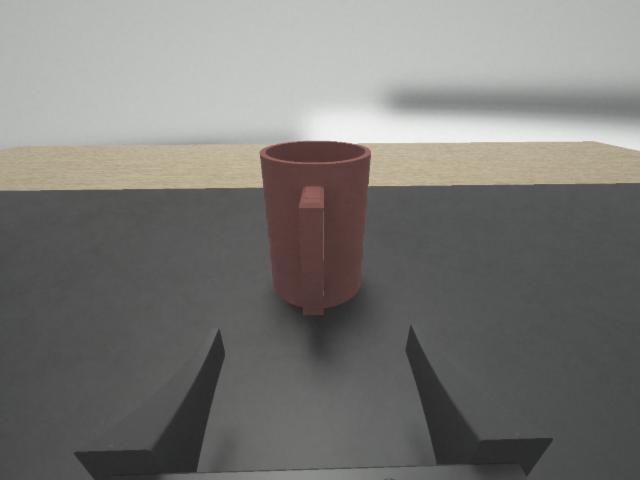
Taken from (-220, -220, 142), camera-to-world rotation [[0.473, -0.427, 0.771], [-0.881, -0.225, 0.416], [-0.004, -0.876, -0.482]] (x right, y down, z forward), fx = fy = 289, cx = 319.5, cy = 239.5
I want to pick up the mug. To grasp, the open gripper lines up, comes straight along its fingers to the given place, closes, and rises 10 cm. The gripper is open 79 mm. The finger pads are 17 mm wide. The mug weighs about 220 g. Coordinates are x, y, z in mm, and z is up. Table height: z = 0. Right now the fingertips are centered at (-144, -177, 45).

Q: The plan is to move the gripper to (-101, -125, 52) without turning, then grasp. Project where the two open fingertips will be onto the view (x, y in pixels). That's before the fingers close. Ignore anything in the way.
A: (208, 252) and (339, 249)

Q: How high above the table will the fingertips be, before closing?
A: 52 mm

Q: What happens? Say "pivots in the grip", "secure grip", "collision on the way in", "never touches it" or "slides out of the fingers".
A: secure grip

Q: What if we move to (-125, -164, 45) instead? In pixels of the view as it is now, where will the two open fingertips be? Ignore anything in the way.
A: (229, 306) and (389, 303)

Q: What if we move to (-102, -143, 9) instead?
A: (239, 316) and (361, 313)
